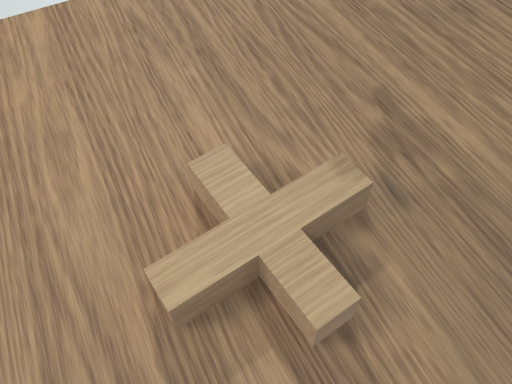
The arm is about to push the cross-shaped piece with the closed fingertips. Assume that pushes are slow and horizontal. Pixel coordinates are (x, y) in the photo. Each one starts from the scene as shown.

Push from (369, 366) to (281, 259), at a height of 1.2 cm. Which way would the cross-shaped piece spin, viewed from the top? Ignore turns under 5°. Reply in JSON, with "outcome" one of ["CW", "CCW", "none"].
{"outcome": "none"}

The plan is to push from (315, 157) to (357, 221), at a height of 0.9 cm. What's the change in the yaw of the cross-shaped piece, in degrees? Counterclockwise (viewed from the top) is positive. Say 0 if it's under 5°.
-31

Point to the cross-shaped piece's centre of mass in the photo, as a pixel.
(265, 235)
